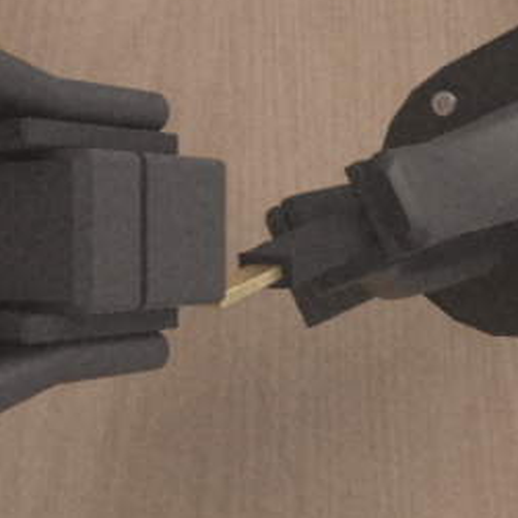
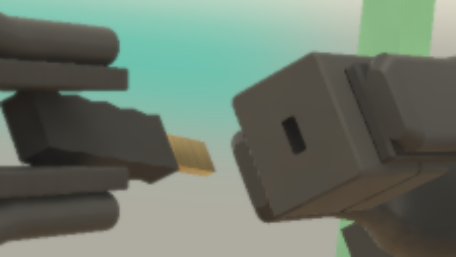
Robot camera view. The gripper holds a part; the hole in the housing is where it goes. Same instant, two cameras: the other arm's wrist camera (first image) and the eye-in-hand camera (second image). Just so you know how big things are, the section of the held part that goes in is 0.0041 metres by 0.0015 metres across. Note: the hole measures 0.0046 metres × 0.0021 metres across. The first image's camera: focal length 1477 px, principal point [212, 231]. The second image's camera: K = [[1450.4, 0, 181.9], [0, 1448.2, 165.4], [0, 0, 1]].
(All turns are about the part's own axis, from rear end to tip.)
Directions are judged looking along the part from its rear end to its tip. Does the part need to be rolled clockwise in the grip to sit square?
yes
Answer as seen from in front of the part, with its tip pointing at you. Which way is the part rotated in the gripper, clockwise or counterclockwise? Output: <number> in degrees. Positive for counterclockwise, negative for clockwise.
-25
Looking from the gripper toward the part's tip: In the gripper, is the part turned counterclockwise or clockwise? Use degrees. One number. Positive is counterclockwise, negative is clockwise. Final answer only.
25
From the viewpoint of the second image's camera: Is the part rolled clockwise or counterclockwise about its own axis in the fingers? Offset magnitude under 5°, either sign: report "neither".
counterclockwise
